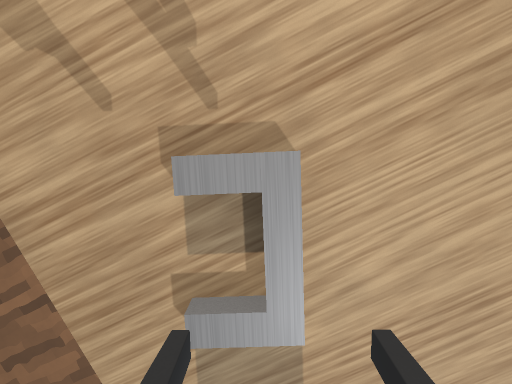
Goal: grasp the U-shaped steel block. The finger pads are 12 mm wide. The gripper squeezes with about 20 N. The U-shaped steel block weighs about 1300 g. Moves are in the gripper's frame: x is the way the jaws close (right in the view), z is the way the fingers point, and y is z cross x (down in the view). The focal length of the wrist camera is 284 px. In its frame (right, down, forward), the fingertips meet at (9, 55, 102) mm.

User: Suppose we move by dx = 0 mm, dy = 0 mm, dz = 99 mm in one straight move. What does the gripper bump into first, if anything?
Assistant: Nothing

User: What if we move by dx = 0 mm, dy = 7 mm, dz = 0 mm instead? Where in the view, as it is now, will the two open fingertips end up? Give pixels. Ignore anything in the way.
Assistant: (191, 361) and (370, 361)

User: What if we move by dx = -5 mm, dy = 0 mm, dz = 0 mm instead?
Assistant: (177, 344) and (357, 344)
